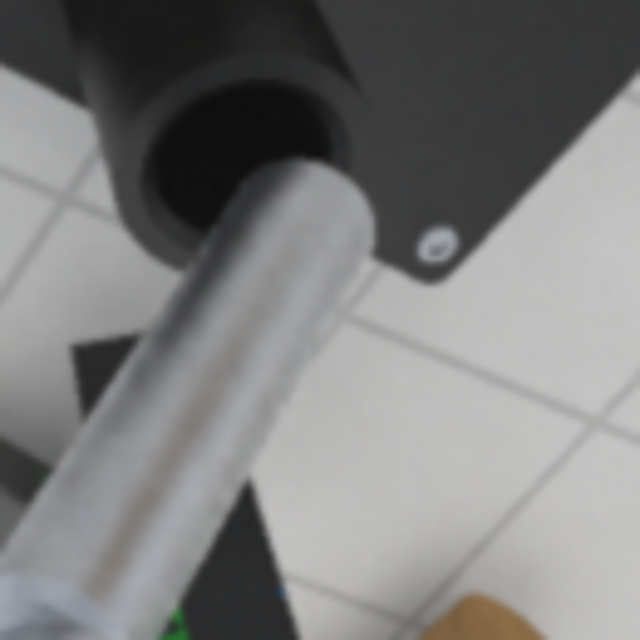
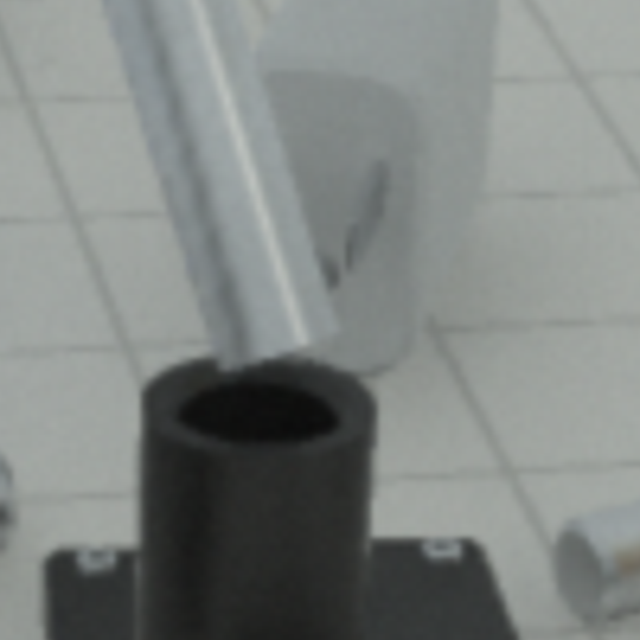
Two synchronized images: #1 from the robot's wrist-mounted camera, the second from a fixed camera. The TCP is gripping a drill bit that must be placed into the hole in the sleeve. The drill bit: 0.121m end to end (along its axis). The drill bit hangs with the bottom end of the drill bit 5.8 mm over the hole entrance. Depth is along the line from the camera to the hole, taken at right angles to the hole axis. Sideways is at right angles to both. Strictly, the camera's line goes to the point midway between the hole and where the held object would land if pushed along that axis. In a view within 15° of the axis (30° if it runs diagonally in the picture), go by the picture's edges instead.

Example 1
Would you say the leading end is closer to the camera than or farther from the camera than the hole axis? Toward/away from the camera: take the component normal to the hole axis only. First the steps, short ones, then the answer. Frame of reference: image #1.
Image #1: leading end at (308,214), hole at (245,171)
Image #2: leading end at (283,363), hole at (259,403)
Let g be the gap along the axis, d the offset away from image #1's camera, and s the offset to the right in image #1
s ≈ 3.4 mm
In image #1 it looks 5.1 mm out along the axis: 0.56 g + 0.83 d - 0.01 s = 5.1
In image #2 it looks 3.7 mm out along the axis: 0.9 g - 0.39 d - 0.19 s = 3.7
Solving: g = 5.8 mm, d = 2.3 mm
Final answer: Farther
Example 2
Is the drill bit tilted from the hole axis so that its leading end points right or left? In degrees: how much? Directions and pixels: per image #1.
Right, 28°
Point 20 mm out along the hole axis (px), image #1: (297,309)
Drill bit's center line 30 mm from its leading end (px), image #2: (181,40)
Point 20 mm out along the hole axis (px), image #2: (268,200)
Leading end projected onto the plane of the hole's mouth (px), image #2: (280,421)
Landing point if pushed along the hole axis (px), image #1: (293,177)
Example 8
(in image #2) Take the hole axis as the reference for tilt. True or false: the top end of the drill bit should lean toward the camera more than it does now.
True
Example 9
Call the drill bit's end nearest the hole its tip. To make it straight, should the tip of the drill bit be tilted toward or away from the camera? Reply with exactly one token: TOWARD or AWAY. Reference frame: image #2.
AWAY
